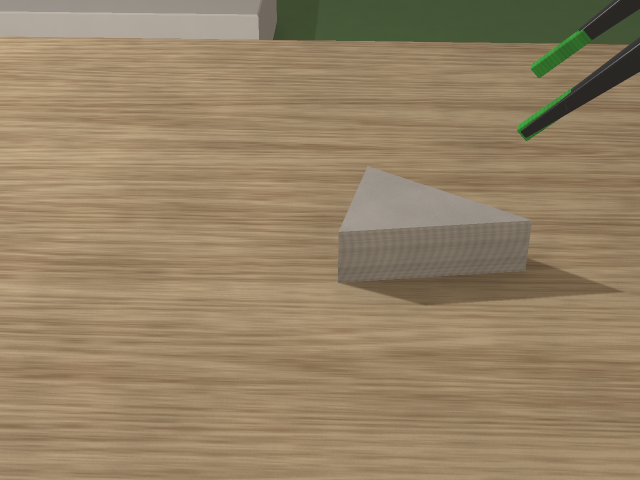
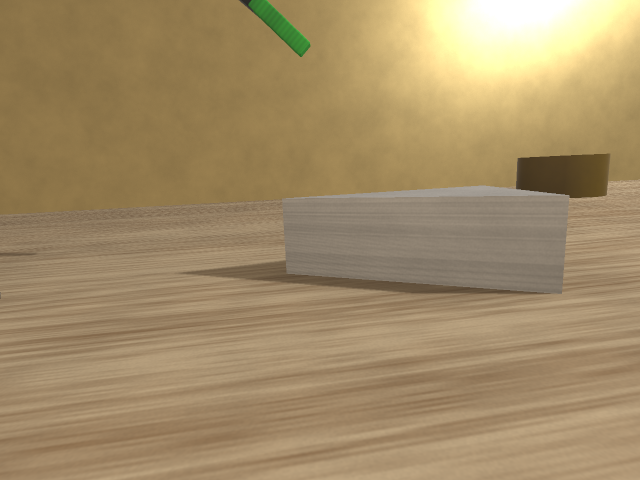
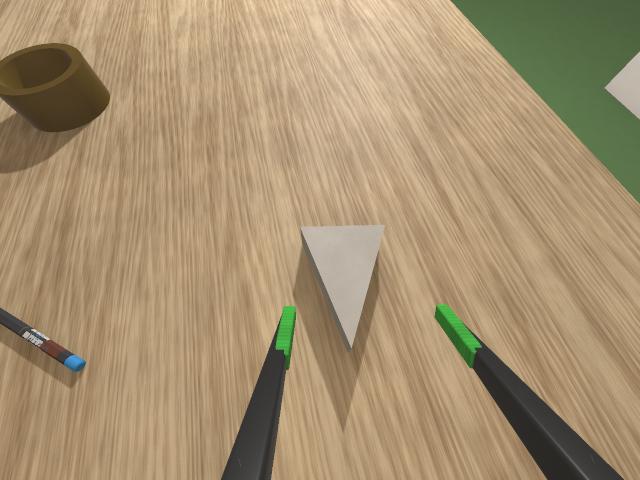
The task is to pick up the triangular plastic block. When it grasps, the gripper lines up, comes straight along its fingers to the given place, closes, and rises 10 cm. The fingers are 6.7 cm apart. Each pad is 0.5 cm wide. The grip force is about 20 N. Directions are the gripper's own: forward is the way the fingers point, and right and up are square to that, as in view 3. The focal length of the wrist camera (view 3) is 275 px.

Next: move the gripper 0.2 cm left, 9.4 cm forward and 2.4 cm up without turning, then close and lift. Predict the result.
The fingers miss it, and close on air.

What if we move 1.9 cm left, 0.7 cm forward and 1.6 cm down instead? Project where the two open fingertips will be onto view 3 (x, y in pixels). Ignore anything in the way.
(262, 332) and (390, 330)

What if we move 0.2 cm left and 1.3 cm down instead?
(292, 335) and (427, 333)
